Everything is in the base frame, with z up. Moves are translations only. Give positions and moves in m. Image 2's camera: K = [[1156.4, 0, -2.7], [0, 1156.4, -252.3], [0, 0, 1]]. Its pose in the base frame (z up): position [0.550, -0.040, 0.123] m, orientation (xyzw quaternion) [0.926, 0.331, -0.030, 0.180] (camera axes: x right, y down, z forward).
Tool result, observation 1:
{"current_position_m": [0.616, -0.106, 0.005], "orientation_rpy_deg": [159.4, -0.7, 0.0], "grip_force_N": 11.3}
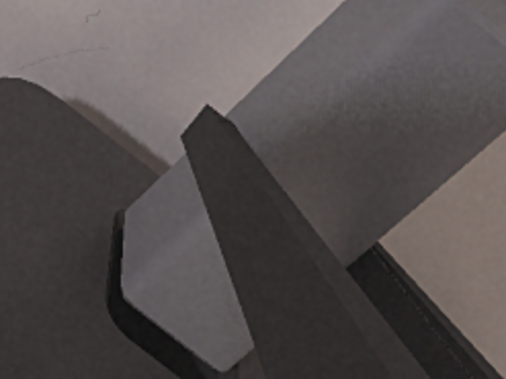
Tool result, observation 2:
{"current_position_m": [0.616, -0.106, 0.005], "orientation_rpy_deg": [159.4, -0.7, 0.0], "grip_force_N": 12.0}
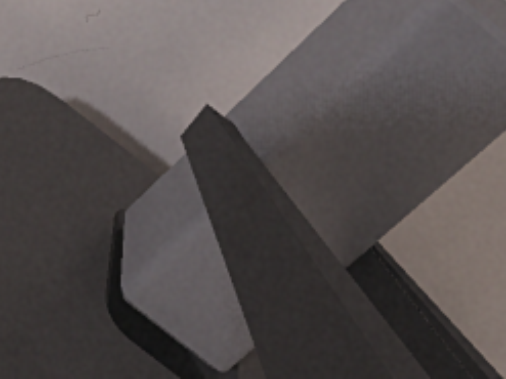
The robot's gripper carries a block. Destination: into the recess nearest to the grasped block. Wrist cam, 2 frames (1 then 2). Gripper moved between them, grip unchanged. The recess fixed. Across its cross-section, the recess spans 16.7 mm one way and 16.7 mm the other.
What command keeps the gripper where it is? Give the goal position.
[0.616, -0.106, 0.005]
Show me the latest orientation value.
[159.4, -0.7, 0.0]
